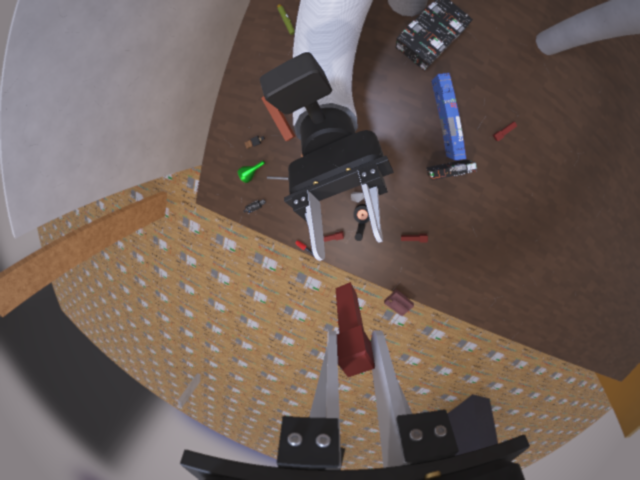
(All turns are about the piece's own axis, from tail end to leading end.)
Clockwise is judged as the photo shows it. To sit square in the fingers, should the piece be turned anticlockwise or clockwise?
clockwise
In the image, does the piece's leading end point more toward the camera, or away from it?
away
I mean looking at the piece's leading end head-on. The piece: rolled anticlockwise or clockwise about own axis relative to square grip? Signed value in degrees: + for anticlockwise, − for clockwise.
-28
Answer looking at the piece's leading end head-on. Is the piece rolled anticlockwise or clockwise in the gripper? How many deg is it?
28° clockwise
